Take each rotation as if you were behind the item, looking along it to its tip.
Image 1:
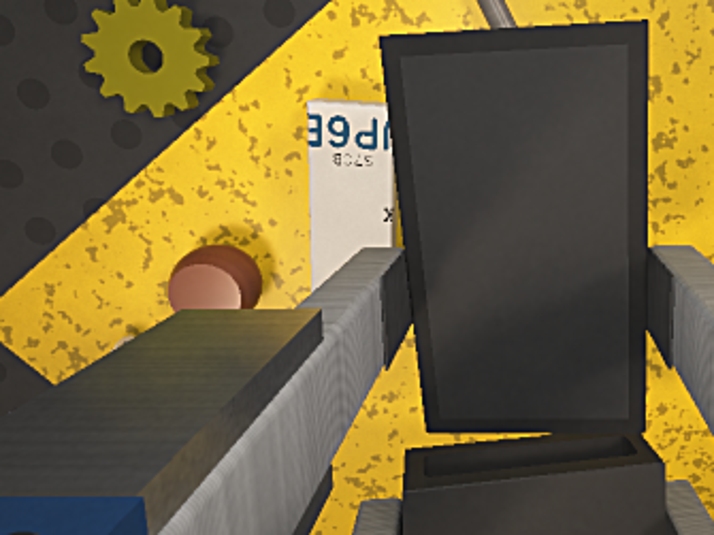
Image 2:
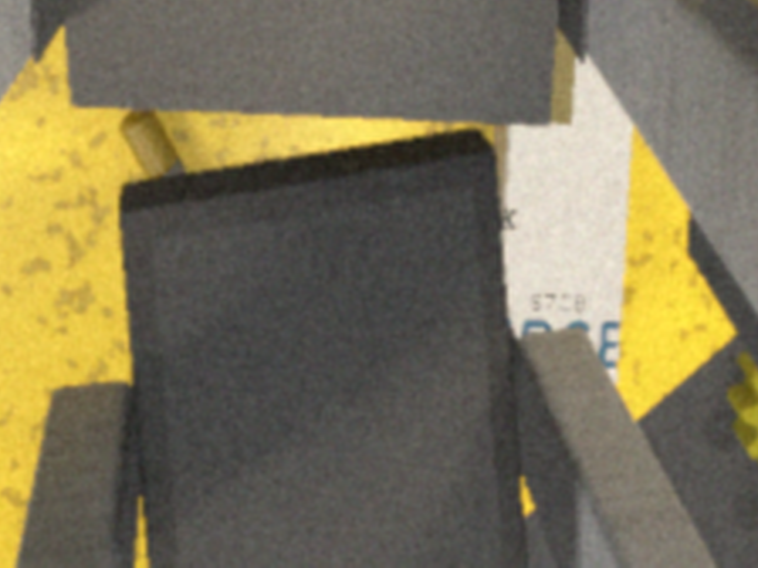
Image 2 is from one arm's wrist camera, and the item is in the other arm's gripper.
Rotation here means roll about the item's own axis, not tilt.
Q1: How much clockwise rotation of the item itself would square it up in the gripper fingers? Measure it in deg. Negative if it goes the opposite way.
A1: -3.2

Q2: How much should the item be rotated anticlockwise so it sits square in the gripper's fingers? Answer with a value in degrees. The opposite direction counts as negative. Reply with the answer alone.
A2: +3.2

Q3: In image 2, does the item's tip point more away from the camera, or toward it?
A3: Toward
